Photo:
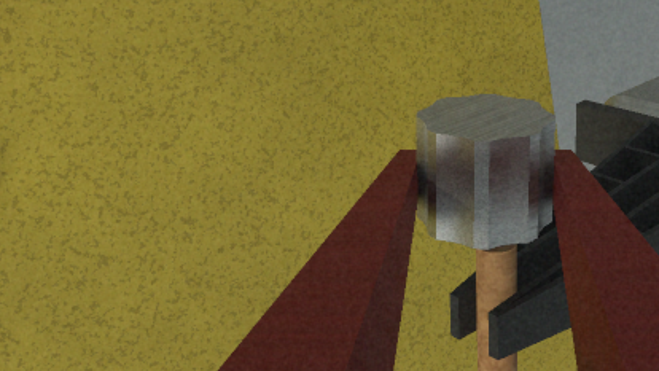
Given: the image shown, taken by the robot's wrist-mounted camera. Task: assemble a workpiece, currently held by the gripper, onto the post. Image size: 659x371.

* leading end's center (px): [484, 217]
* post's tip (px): [495, 242]
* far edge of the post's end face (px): [495, 233]
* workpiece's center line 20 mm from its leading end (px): [485, 121]
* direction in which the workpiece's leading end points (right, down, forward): [-0.01, 0.97, 0.24]
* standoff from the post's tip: 5.8 mm
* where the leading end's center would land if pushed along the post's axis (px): [485, 244]
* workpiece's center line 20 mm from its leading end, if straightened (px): [483, 120]
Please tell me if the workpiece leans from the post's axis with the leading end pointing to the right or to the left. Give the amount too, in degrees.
left, 1.3°
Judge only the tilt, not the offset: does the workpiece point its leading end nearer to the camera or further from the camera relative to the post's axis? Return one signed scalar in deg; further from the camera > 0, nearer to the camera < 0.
+0.6
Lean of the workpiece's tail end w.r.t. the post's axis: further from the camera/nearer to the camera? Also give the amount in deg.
nearer, 0.6°
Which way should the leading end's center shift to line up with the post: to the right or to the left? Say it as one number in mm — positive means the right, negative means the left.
+2.2
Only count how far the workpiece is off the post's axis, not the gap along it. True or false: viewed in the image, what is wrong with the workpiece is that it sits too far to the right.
False
